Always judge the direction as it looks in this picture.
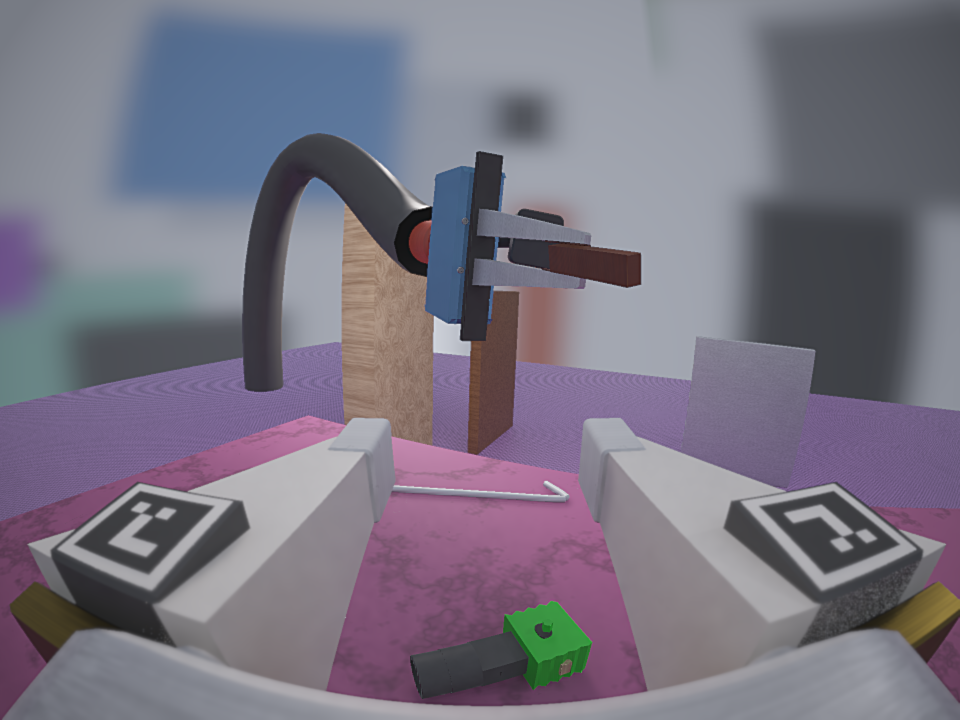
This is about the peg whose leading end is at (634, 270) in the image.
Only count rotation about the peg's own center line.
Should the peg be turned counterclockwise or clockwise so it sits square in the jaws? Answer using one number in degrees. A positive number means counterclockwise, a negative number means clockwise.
-13
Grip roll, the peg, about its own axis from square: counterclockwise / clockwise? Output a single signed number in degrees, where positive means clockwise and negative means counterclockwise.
-13
